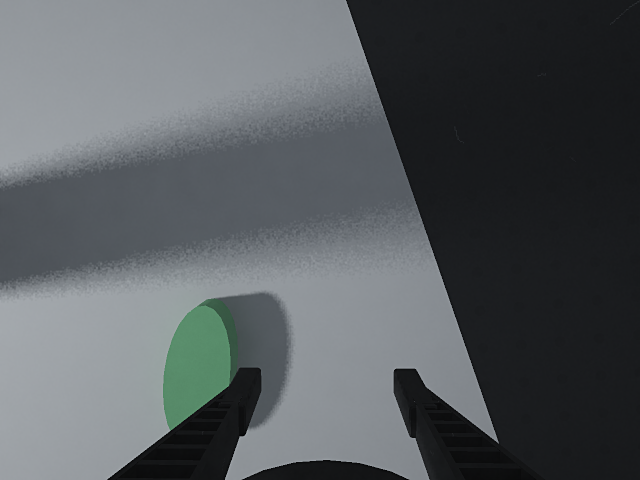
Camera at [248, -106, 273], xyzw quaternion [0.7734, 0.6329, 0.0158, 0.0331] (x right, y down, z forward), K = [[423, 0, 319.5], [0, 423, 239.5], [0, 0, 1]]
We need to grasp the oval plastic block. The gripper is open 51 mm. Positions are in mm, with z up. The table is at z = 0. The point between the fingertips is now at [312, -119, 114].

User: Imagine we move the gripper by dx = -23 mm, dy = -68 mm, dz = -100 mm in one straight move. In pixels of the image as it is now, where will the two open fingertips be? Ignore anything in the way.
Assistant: [173, 300] and [254, 301]

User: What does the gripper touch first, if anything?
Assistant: Nothing
